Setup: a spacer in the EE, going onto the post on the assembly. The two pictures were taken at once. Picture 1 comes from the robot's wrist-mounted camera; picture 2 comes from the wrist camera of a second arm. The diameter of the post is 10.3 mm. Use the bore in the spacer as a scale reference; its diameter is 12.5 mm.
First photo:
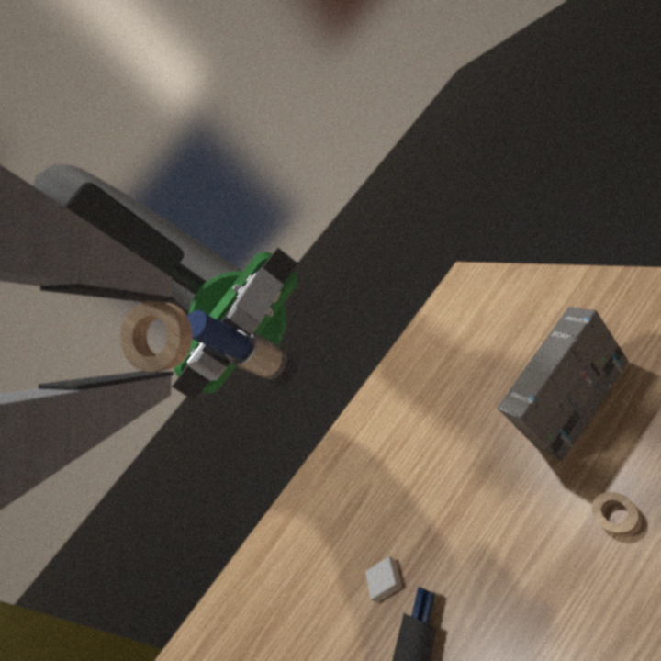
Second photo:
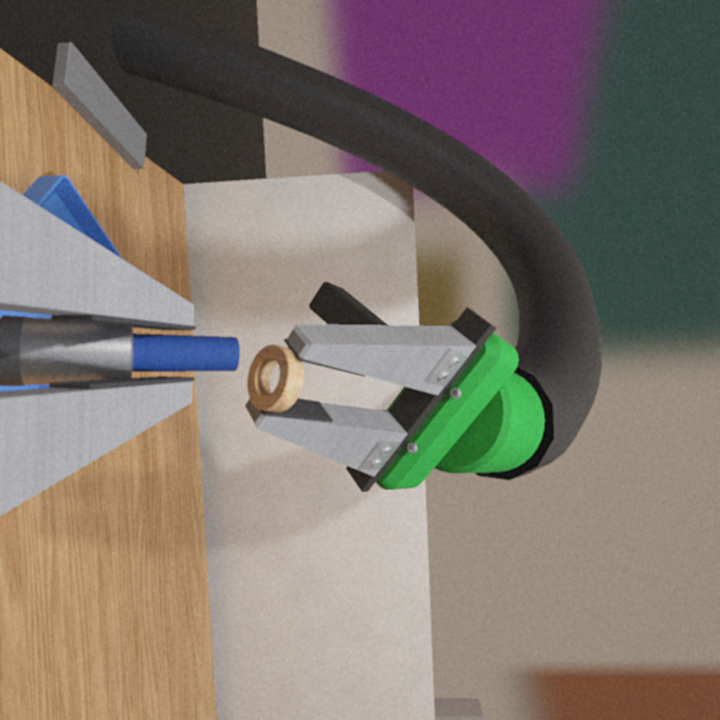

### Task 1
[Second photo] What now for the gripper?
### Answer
Swing the spacer's rear end 10° toward the top of the picture and 18° to the near side, pivoting on its leading end. Move the spacer 6.9 mm toward the top of the picture and 4.6 mm to the near side. Then push it straight on.
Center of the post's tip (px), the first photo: (194, 323)
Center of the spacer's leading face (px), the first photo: (163, 336)
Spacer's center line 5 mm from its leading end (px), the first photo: (152, 336)
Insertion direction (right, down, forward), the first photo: [0.38, 0.34, 0.86]
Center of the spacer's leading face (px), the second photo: (266, 376)
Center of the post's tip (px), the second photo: (235, 354)
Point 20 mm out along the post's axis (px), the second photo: (297, 354)
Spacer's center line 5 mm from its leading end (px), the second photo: (278, 378)
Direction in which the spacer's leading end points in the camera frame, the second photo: [-0.64, -0.20, -0.75]
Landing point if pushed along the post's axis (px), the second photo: (230, 377)
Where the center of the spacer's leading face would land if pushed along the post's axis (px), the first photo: (188, 346)
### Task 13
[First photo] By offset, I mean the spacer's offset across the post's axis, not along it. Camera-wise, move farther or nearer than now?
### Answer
Farther
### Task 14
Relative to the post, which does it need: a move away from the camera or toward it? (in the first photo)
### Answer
away
